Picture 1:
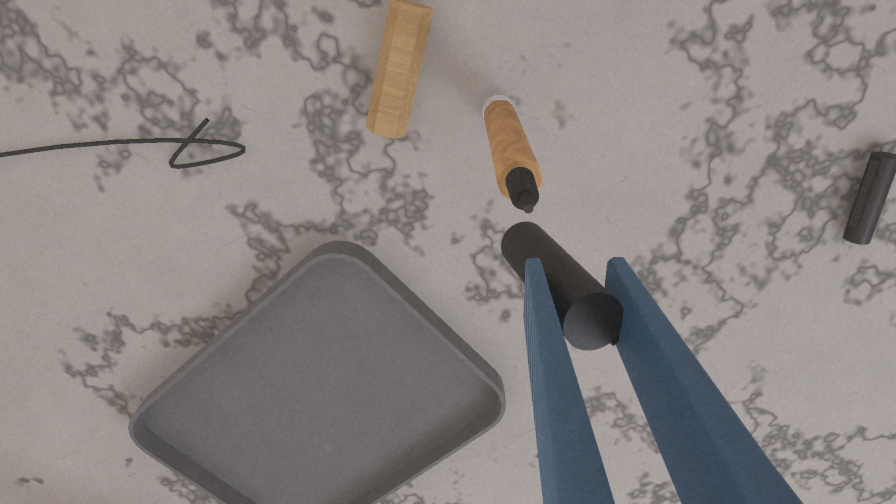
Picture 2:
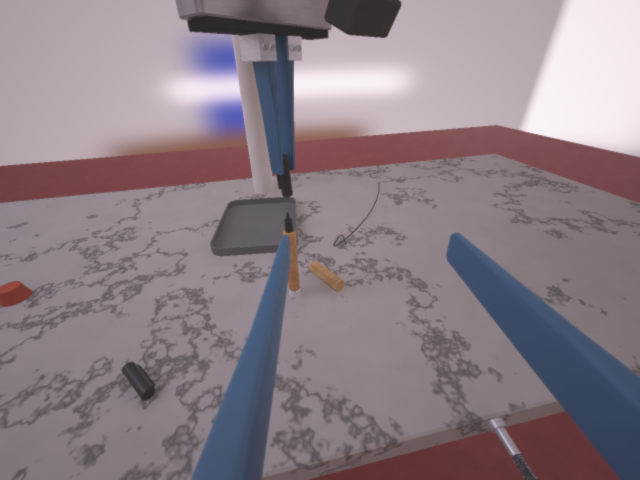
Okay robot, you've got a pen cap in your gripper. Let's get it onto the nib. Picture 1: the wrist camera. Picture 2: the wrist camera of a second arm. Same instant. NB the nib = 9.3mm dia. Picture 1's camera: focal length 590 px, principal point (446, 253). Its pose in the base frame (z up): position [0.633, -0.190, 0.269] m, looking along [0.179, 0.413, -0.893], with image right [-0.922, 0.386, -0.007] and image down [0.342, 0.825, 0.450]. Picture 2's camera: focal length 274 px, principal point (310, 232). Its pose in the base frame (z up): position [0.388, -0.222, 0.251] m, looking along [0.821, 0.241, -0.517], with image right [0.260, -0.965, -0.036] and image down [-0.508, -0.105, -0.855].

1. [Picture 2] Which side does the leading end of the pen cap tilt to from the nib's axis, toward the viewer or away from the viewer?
away
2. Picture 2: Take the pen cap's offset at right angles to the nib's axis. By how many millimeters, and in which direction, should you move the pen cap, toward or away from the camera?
3.4 mm toward the camera
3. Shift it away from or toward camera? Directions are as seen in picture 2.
Toward
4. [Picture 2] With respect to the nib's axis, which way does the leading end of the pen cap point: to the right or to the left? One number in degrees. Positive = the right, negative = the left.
3
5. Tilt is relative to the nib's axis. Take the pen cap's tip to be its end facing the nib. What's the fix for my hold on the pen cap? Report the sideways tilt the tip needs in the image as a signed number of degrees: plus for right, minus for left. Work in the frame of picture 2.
-3°
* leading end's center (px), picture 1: (523, 243)
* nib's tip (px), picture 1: (528, 208)
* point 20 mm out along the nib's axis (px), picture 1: (538, 239)
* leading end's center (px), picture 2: (287, 194)
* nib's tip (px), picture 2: (287, 212)
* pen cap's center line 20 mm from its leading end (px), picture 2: (285, 177)
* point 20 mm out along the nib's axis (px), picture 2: (286, 195)
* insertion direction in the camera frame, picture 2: [0.04, 0.86, 0.52]
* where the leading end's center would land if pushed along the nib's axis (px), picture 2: (289, 211)
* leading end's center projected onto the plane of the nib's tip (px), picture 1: (515, 212)
